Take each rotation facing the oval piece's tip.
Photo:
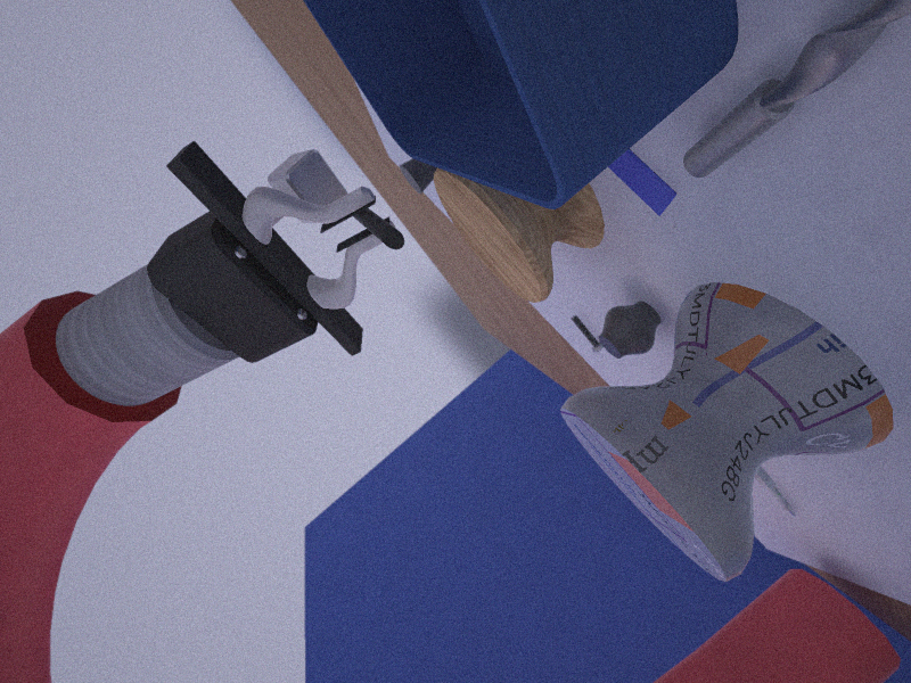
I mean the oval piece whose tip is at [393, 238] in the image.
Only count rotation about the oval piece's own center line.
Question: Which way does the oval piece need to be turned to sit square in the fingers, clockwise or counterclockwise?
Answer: clockwise

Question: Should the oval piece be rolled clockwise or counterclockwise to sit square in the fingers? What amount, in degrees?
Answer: clockwise, 16°
